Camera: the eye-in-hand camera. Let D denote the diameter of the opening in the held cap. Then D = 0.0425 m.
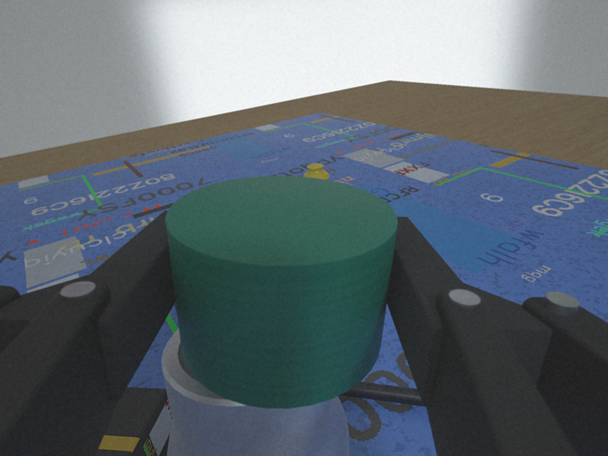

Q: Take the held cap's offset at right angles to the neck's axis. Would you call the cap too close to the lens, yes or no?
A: Yes
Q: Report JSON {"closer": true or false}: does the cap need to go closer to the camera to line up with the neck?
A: {"closer": false}
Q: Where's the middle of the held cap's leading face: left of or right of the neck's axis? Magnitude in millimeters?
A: Right, 8.1 mm
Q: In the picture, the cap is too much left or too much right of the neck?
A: Too much right
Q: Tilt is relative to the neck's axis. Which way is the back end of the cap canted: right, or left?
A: It's canted right.
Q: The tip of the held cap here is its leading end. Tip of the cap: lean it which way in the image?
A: Right
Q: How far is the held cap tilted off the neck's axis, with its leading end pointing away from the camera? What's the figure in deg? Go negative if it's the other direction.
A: +4
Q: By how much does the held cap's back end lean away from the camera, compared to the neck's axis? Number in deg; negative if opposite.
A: -4
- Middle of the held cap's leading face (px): (282,329)
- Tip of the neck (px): (250,338)
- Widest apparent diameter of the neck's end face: 168 px
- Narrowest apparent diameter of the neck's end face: 100 px
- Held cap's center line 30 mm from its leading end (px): (284,216)
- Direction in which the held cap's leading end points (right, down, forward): [-0.04, 0.91, 0.41]
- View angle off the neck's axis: 55 deg
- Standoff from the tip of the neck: 2.5 mm
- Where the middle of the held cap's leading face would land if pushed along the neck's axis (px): (283,337)
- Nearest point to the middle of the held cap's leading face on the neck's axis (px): (249,329)
